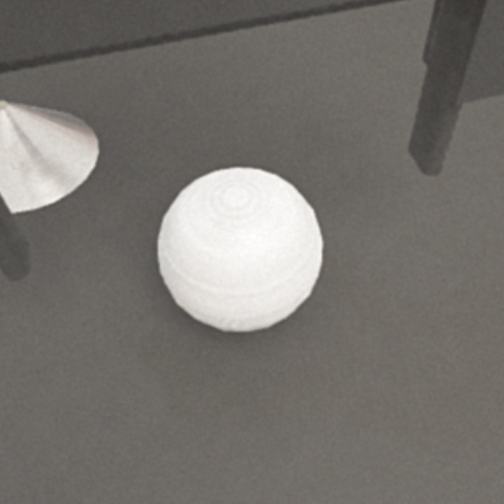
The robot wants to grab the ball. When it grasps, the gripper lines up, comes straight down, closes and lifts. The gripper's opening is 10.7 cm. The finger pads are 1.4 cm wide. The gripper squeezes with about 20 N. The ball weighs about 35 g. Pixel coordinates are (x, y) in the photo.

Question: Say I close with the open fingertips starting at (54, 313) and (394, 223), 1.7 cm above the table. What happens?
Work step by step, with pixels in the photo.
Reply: Way in: clear.
The fingers overlap it by 3.1 cm from their tips.
Width at the pads: 4.7 cm
Once gripped, the pads press on it head-on.
Weight: about 35 g
Center of mass: (241, 249), 0.1 cm horizontally from the middle of where it's gripped
The pads can hold that.
Answer: It's held firmly, and lifts cleanly.
